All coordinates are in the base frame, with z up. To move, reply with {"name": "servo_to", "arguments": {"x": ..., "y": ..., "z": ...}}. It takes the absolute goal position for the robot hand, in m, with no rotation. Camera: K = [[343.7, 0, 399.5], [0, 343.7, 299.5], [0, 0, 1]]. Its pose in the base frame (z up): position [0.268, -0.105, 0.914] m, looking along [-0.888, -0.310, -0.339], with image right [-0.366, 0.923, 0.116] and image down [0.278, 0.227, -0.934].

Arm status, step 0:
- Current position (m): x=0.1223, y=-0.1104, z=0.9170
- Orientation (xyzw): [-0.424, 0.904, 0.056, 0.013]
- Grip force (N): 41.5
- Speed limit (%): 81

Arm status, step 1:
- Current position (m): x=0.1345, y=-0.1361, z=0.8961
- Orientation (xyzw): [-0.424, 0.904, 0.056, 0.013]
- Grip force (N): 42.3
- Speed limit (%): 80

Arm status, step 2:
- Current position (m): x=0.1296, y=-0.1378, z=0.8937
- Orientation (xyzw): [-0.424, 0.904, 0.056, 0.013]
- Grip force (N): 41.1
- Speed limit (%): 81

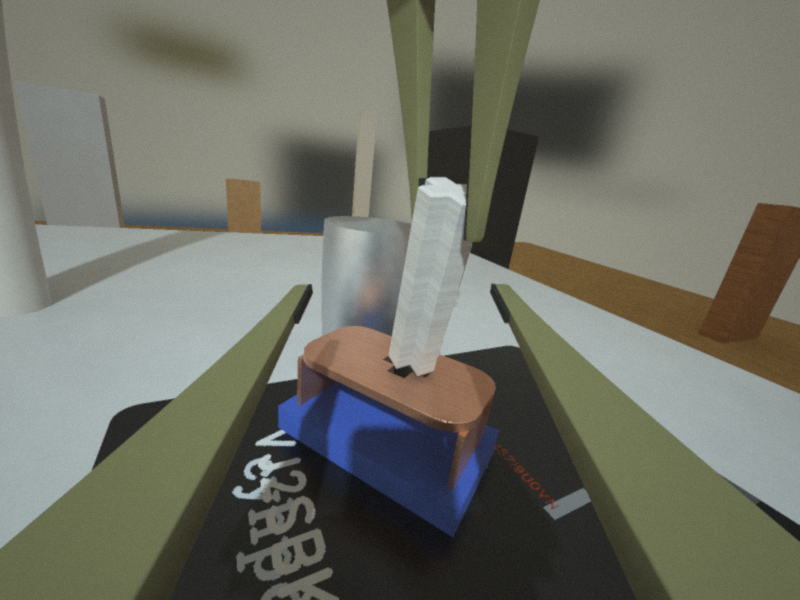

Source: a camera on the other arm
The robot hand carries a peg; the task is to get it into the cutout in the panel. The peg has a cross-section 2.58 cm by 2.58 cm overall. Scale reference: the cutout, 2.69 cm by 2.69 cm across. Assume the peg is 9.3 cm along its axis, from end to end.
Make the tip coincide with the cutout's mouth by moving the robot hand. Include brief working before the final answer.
Now at x=0.1296, y=-0.1378, z=0.8937
Move by x=0.0006, y=-0.0022, z=-0.0046
x: 0.1296 + 0.0006 = 0.1302
y: -0.1378 - 0.0022 = -0.1400
z: 0.8937 - 0.0046 = 0.8891
Answer: {"name": "servo_to", "arguments": {"x": 0.1302, "y": -0.1400, "z": 0.8891}}
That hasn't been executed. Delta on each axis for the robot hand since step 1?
x=-0.0049, y=-0.0017, z=-0.0024
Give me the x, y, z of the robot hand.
x=0.1296, y=-0.1378, z=0.8937
